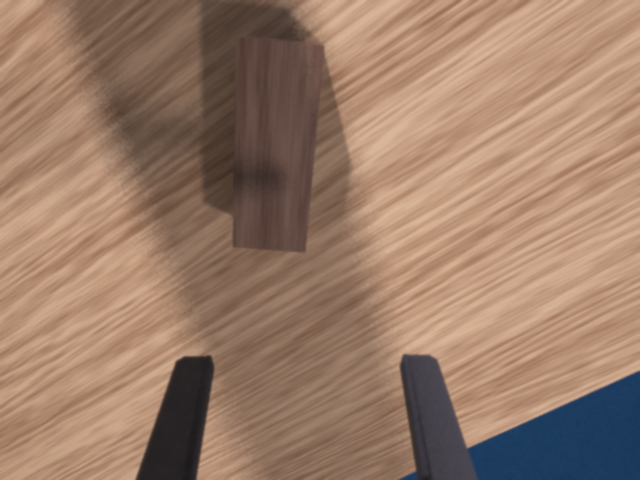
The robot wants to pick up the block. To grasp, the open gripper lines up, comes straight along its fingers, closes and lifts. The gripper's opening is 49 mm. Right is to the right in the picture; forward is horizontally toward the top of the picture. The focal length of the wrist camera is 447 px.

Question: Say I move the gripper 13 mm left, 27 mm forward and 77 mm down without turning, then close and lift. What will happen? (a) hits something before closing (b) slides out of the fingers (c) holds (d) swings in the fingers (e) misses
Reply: c

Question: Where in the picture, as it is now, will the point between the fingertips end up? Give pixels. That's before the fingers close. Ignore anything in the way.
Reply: (275, 174)

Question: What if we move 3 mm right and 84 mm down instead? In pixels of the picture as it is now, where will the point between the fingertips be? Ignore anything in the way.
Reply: (314, 230)

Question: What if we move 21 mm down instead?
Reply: (307, 313)

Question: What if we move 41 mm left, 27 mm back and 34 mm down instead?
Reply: (192, 359)

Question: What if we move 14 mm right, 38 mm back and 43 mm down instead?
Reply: (344, 362)

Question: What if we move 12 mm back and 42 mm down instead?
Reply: (308, 309)

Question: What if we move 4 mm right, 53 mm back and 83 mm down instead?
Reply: (318, 332)

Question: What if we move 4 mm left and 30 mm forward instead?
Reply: (288, 257)
